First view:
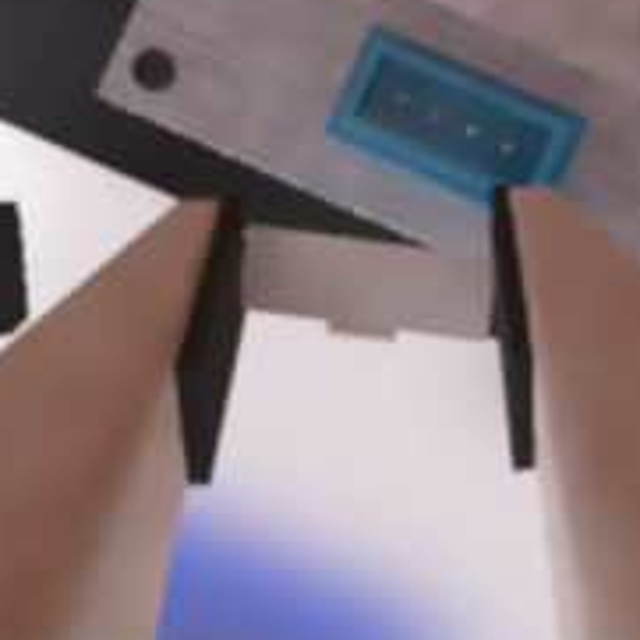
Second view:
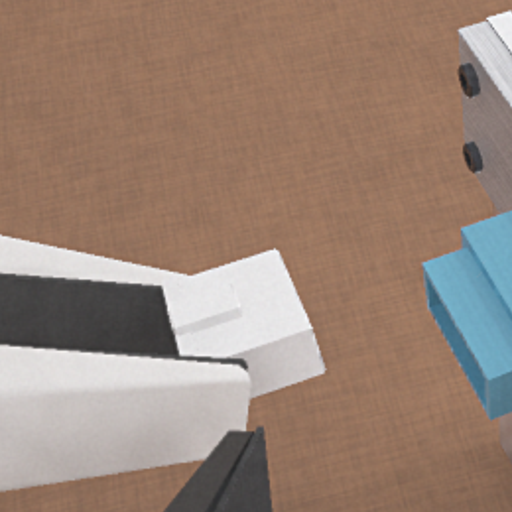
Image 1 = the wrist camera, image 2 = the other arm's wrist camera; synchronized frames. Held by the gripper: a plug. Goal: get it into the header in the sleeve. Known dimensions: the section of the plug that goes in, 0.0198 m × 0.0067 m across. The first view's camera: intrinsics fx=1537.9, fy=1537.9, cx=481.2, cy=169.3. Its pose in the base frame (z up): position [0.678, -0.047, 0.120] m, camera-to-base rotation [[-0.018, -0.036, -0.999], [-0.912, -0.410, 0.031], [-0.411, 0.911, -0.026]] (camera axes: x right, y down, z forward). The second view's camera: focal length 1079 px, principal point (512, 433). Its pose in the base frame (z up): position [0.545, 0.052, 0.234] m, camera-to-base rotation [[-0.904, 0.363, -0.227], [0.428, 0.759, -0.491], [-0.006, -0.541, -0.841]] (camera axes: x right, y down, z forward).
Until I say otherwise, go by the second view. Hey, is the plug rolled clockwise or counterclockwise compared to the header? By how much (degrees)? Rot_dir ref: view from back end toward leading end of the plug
17° counterclockwise
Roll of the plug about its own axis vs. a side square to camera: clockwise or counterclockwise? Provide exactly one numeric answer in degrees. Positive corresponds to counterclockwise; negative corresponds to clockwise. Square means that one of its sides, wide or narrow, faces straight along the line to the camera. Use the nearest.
-33
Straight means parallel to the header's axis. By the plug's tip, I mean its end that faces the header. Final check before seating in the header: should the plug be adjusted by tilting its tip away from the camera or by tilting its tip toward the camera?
It should be adjusted by tilting its tip 3° away from the camera.
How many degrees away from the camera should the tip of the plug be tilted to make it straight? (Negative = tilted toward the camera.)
3°
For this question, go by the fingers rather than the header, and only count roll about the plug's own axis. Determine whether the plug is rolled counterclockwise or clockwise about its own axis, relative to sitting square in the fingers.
clockwise
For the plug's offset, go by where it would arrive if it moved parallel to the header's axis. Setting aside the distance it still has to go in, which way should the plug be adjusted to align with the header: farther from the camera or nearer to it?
Farther
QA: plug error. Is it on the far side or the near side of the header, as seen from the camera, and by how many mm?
Near side, 14 mm
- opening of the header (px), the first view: (454, 122)
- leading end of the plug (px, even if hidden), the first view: (373, 278)
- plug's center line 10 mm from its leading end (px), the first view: (369, 281)
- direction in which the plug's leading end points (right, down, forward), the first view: [-0.04, 0.04, 1.00]
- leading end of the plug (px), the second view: (301, 308)
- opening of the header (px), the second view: (455, 341)
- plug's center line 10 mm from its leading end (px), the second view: (223, 333)
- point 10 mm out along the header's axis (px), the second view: (390, 365)
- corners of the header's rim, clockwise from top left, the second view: (426, 274), (485, 378), (486, 409), (429, 307)
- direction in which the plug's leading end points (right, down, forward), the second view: [0.92, -0.34, 0.18]
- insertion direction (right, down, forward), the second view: [0.90, -0.36, 0.23]
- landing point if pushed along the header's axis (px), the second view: (447, 255)
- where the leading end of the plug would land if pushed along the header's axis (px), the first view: (390, 272)
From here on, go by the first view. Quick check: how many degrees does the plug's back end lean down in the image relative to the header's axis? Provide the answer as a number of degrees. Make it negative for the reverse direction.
0
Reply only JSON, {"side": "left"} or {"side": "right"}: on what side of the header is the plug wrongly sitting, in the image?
{"side": "left"}
